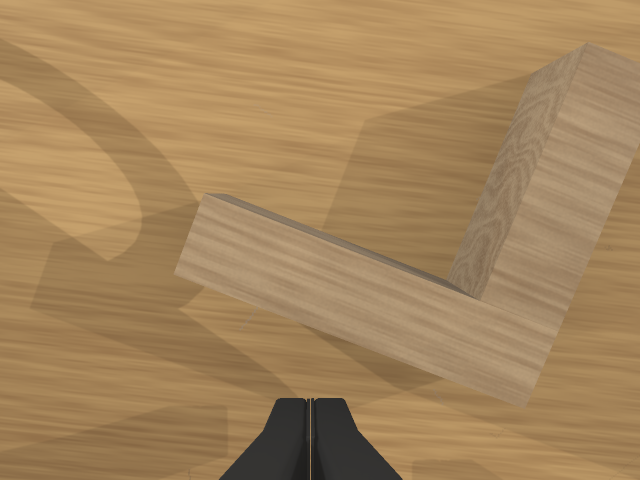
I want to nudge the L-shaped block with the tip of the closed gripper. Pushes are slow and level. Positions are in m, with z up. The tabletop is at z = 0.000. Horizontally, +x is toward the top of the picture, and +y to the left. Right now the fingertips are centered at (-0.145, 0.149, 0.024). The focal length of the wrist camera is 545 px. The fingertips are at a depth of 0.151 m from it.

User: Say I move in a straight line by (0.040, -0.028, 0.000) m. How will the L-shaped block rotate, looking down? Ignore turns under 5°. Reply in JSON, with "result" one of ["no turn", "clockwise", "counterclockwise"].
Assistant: {"result": "no turn"}

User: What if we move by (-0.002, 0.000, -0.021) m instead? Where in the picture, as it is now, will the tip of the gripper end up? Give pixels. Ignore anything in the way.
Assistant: (310, 406)

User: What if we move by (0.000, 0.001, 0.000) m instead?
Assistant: (308, 427)
